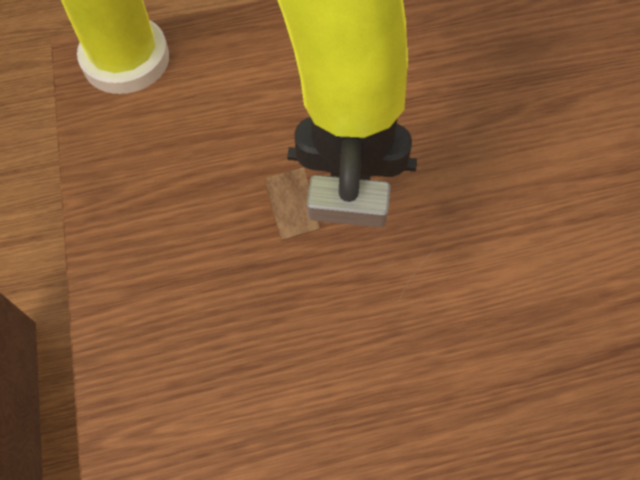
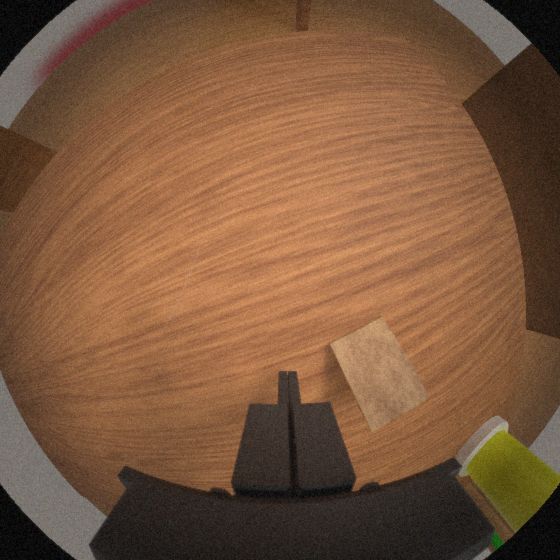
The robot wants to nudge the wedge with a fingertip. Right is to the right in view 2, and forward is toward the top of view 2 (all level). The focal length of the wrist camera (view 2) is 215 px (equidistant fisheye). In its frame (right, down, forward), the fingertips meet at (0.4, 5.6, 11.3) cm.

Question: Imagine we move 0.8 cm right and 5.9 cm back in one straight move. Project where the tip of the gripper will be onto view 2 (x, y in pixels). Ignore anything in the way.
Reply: (297, 447)

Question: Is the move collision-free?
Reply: Yes.
